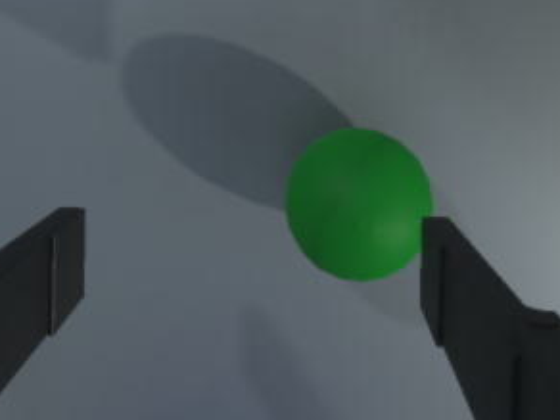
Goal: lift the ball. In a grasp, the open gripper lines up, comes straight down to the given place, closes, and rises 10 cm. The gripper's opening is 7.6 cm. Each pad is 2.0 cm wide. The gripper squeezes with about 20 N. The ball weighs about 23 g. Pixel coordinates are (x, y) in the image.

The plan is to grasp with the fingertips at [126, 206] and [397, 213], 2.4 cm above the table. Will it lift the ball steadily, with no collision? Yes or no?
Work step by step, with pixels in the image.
Way in: a finger hits the ball at [407, 221].
Answer: No
